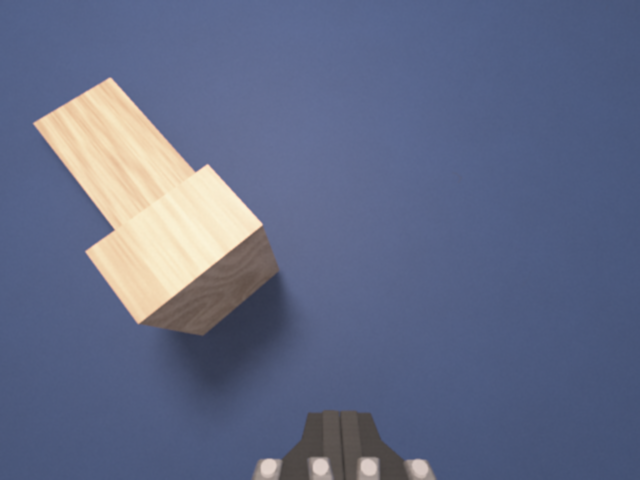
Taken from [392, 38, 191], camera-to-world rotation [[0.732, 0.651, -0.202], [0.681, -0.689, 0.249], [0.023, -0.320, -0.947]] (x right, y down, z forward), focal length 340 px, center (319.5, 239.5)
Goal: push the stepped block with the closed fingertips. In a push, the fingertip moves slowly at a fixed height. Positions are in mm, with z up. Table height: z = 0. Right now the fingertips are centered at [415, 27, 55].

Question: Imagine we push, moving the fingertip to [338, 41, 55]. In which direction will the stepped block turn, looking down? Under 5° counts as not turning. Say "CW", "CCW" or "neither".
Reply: neither
